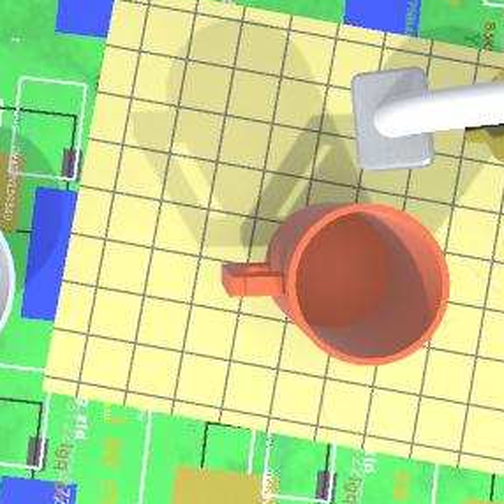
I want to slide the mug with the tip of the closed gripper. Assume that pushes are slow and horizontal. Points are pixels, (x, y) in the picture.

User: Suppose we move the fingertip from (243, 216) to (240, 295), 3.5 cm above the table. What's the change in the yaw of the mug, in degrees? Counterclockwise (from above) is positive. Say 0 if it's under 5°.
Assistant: 34
